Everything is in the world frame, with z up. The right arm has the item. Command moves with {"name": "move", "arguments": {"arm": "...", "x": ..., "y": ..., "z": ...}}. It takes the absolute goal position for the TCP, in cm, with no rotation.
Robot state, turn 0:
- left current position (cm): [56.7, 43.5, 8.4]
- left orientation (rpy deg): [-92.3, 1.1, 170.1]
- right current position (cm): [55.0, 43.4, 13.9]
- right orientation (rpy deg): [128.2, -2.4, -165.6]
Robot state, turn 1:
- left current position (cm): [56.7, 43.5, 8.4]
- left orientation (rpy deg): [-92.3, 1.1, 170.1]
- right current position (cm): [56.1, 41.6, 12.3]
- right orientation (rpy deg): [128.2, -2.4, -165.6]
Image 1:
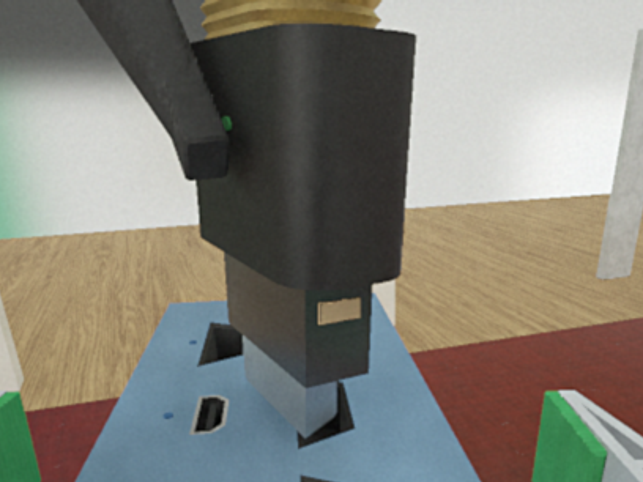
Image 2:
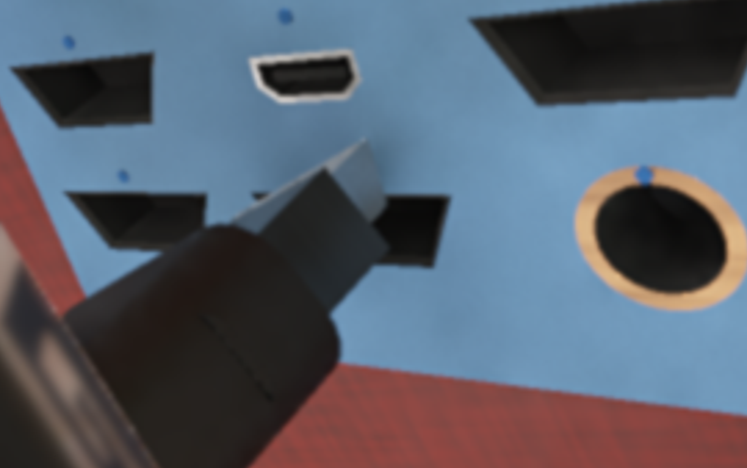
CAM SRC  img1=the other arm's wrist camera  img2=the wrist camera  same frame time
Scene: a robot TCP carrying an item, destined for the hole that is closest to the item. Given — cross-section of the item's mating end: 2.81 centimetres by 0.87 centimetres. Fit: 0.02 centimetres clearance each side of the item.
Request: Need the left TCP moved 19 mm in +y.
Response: {"name": "move", "arguments": {"arm": "left", "x": 56.7, "y": 45.4, "z": 8.4}}
